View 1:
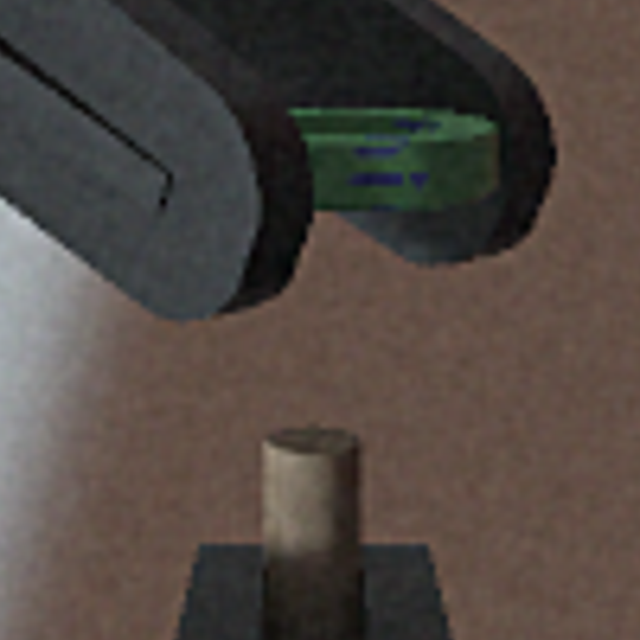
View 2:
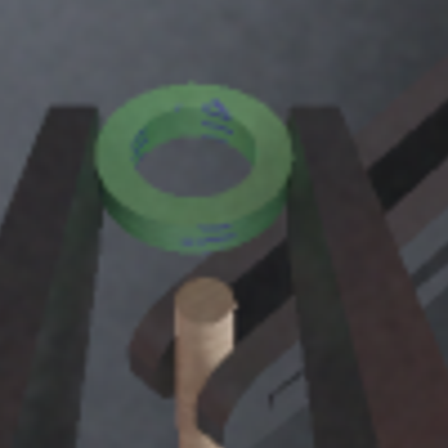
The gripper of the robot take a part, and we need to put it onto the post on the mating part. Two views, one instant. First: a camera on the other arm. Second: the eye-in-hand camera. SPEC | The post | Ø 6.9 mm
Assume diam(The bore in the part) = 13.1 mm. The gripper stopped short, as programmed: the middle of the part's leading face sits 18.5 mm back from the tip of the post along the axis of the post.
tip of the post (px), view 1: (313, 440)
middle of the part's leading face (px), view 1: (348, 187)
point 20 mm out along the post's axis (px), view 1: (314, 164)
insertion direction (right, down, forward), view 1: [0.00, 0.97, 0.24]
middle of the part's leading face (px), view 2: (194, 180)
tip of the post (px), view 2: (204, 301)
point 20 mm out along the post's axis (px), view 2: (205, 185)
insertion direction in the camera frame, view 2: [-0.01, 0.77, 0.64]
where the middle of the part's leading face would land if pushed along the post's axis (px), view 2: (194, 286)
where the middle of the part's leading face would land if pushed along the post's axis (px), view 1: (346, 443)
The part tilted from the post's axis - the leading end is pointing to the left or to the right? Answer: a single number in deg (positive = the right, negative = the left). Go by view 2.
0
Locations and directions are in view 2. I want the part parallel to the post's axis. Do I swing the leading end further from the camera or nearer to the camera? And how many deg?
0°
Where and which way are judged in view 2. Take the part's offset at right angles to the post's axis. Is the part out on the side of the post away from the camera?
Yes
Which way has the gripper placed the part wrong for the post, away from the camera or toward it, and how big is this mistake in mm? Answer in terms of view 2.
Away from the camera, 2.1 mm.
